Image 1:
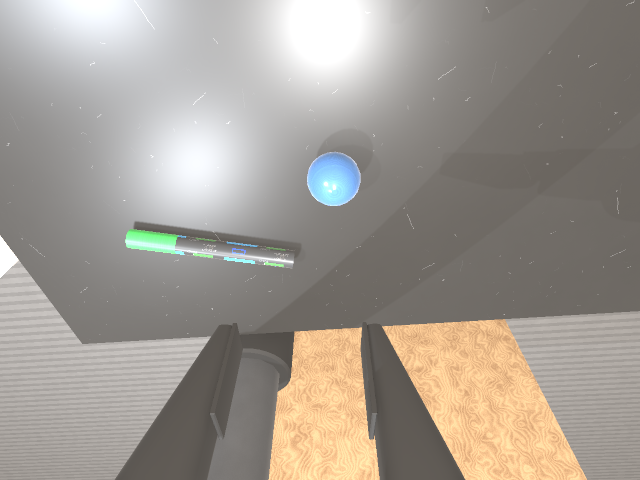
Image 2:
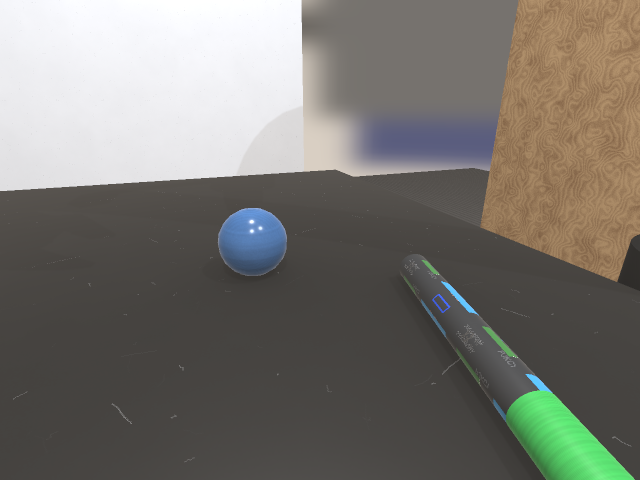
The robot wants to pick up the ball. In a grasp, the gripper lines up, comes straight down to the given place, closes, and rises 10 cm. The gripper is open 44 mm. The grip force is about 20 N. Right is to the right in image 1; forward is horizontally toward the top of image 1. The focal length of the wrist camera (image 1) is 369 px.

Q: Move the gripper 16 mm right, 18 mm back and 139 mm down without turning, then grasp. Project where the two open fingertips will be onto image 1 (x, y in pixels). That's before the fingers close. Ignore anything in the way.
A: (302, 192) and (366, 191)

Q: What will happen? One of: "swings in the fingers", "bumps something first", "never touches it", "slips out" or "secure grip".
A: slips out

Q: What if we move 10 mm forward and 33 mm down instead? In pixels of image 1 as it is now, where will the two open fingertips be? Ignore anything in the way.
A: (251, 258) and (356, 257)

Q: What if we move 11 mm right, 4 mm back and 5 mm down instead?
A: (273, 333) and (389, 333)

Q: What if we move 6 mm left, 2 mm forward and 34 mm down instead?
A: (239, 269) and (340, 268)

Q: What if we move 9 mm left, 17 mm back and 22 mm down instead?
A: (234, 321) and (333, 320)

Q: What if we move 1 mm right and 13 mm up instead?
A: (236, 368) and (367, 367)

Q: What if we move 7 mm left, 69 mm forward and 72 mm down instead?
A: (234, 85) and (342, 83)

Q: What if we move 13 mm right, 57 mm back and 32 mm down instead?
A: (290, 357) and (374, 357)
